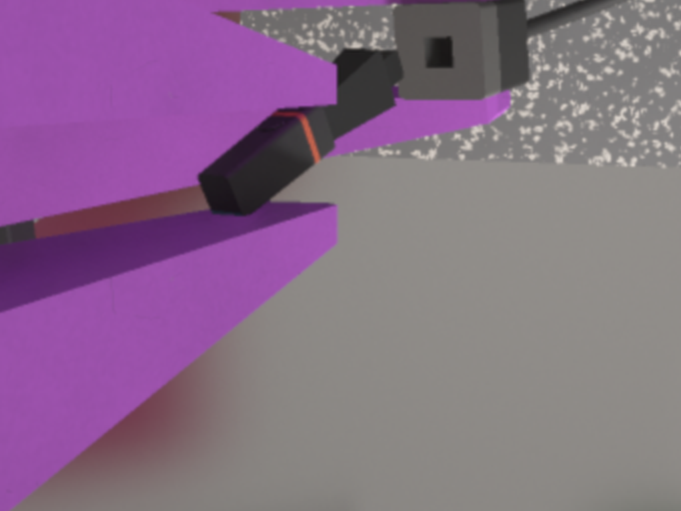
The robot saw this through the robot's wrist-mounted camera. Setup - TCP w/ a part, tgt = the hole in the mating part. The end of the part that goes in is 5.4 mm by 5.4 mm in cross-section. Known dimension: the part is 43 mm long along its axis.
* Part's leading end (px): [390, 60]
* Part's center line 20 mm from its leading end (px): [322, 116]
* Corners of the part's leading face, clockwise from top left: [378, 50], [397, 50], [403, 71], [384, 70]
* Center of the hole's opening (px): [438, 52]

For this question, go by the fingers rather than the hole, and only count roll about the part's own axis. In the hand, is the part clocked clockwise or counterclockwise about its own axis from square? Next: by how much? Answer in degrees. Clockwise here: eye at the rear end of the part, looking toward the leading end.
2° clockwise
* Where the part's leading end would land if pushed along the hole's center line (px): [431, 51]

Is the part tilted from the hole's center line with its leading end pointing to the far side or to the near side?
Near side

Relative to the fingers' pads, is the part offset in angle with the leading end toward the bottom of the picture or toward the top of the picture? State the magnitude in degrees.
27° up

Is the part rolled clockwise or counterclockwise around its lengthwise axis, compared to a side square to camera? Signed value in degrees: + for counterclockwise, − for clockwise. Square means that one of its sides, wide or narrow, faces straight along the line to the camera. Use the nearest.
-32

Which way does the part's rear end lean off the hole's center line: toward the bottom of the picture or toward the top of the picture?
Down
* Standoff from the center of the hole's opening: 15.1 mm

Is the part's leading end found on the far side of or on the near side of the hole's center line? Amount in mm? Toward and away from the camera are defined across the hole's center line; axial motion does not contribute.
1.4 mm to the far side

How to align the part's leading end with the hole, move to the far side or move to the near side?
Near side
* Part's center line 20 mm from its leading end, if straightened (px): [324, 75]
